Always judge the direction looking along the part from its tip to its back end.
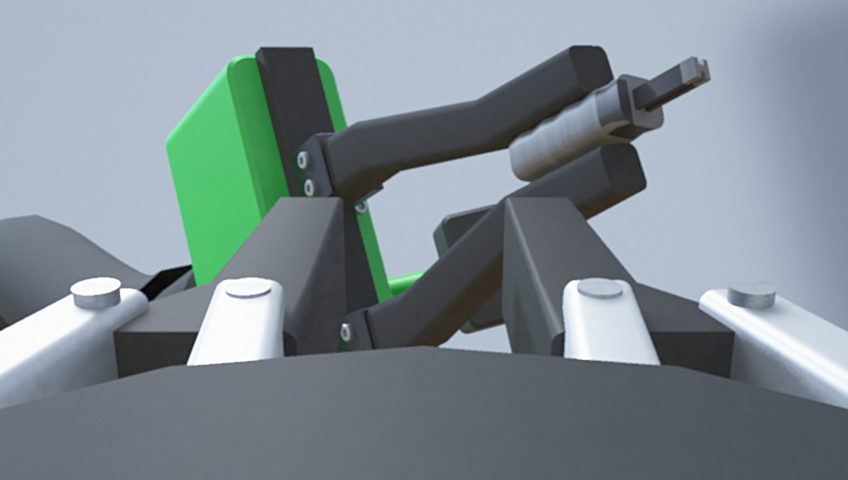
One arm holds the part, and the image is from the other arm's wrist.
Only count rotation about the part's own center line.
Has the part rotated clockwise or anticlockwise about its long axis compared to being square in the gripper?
Clockwise
